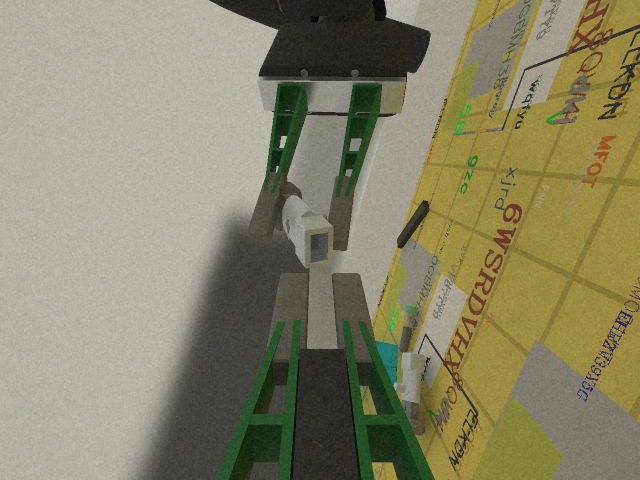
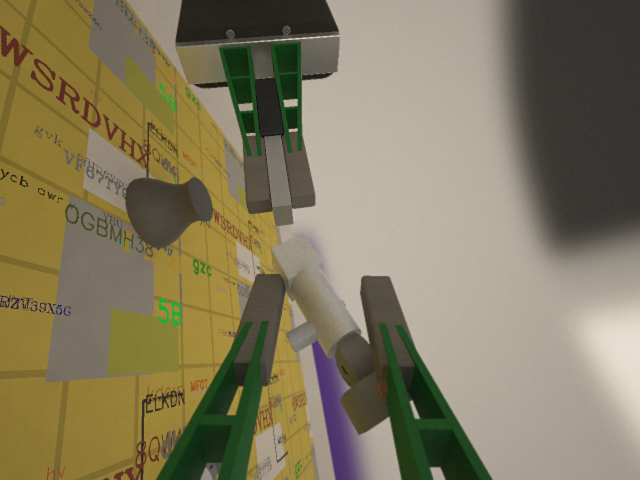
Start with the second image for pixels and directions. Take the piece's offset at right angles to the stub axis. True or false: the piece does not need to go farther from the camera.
False
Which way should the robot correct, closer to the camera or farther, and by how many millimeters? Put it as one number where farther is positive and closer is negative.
+3.2 mm
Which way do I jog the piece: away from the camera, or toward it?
away
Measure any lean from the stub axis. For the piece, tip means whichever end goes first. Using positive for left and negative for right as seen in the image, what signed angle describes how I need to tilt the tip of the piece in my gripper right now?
-20°
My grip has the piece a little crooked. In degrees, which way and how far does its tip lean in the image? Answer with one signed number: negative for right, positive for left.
20°
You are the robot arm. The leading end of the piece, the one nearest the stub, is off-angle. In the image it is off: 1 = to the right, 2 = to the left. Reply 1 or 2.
2
